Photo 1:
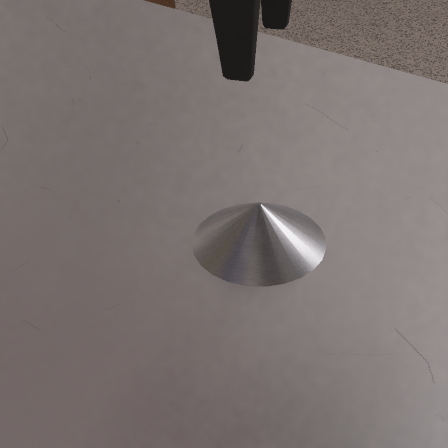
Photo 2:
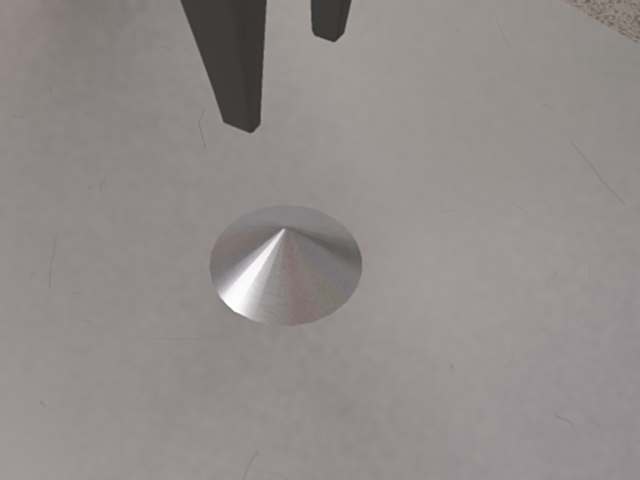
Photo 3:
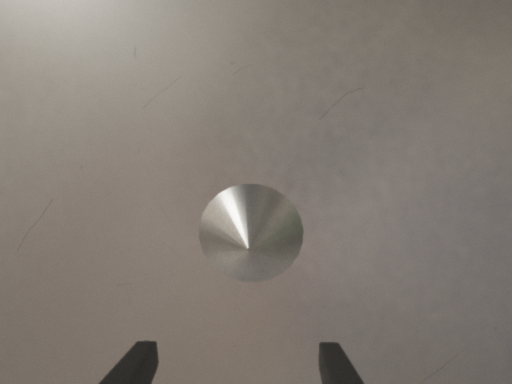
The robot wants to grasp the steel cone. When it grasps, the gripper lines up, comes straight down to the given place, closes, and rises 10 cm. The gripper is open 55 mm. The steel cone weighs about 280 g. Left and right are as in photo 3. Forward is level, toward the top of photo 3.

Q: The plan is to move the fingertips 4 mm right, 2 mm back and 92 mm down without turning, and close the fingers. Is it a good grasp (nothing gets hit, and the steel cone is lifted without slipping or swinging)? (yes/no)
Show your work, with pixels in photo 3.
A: Open fingertips: (213, 248) and (298, 248)
Their height above the table: 17 mm
Way in: clear.
The fingers overlap it by 8 mm from their tips.
They meet a corner or a slope.
That's too steep for friction to hold.
Answer: no
